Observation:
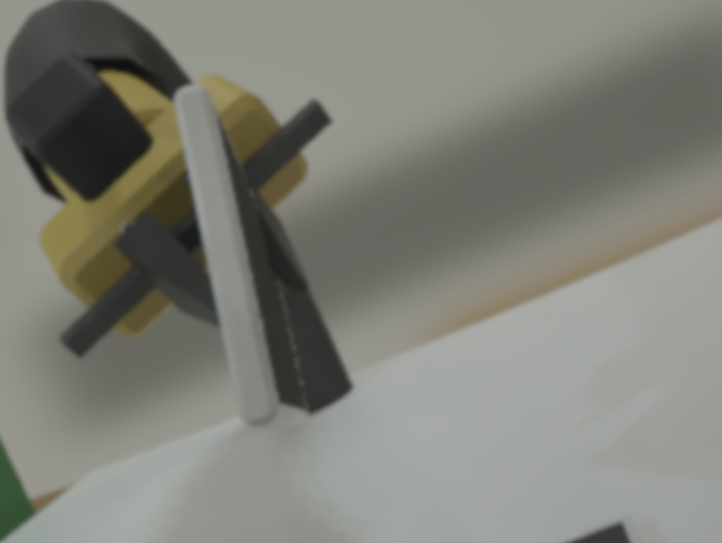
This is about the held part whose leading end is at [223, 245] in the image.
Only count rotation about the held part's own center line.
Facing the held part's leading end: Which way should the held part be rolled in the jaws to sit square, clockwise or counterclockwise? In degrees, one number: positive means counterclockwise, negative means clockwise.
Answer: 31
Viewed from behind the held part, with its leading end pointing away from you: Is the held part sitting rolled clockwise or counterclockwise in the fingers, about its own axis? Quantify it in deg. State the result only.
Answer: 31° counterclockwise
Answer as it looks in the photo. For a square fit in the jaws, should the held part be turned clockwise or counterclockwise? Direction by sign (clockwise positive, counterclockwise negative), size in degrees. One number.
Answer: -31
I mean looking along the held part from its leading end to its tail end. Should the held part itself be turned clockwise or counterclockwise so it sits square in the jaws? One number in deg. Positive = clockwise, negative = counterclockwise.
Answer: -31
